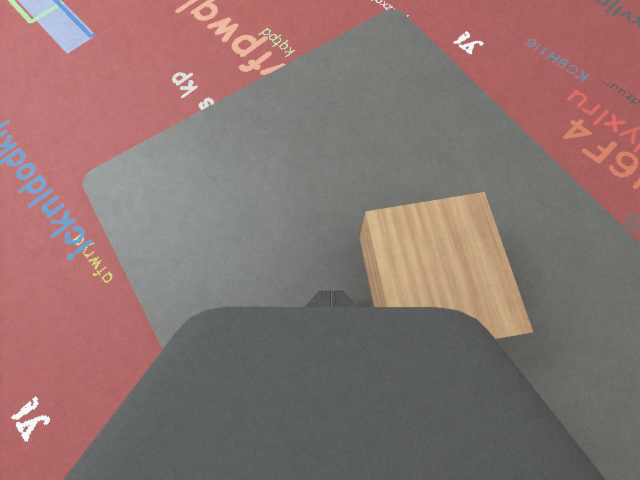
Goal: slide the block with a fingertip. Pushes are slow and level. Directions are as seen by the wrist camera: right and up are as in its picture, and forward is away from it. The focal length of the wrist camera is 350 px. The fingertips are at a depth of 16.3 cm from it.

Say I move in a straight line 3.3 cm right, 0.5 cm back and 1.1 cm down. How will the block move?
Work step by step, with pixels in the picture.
The push goes from [331, 294] to [404, 321].
In the picture, it goes mostly right.
The center of mass is at [432, 277].
The push's line passes below the center of mass.
Pushing right, below the center of mass, turns it counterclockwise.
Answer: It slides, and turns counterclockwise by about 30° (seen from above).
